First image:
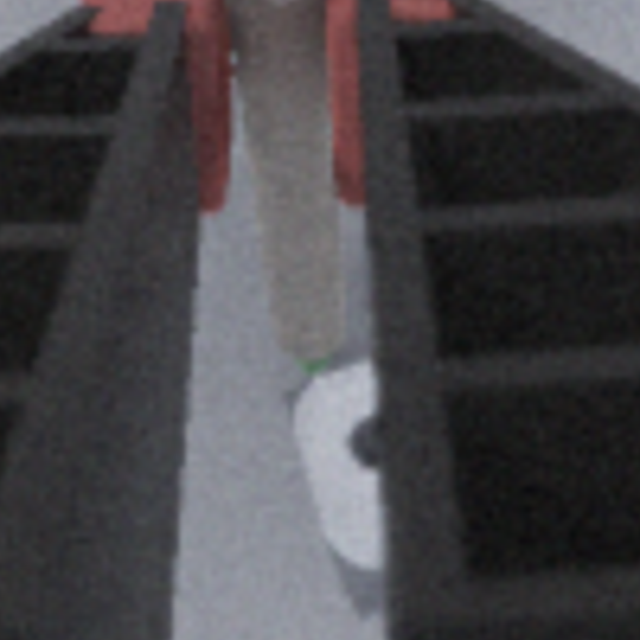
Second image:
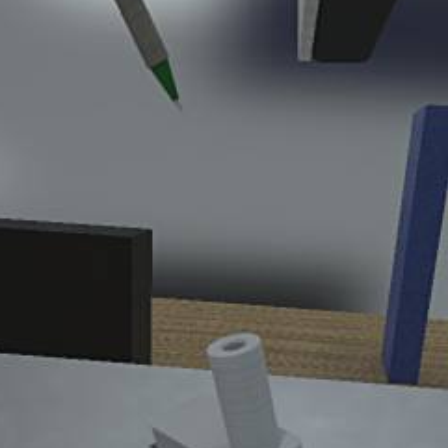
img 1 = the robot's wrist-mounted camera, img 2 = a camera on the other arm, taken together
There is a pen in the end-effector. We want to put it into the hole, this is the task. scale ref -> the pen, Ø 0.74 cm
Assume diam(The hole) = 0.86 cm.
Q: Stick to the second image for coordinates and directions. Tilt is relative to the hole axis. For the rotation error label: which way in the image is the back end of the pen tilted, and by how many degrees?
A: Left, 14°
